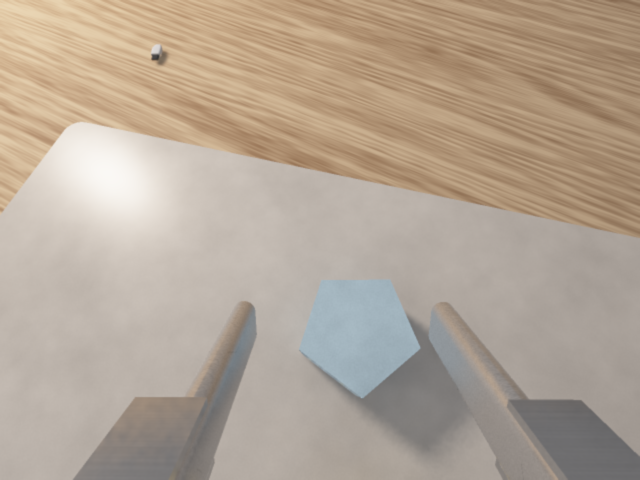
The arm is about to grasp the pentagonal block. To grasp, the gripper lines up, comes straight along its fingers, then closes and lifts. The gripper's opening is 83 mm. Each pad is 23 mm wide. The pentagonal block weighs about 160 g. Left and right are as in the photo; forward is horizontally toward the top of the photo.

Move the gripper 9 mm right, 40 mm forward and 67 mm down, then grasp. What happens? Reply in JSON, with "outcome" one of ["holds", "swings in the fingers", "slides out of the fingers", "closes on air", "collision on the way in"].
{"outcome": "holds"}

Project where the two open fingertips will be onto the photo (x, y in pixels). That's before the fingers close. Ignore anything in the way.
[291, 281] and [404, 281]

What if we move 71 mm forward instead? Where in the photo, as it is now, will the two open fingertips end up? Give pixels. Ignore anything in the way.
[266, 195] and [411, 196]

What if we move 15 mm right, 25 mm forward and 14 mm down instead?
[293, 279] and [442, 280]

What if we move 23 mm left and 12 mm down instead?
[217, 324] and [377, 325]
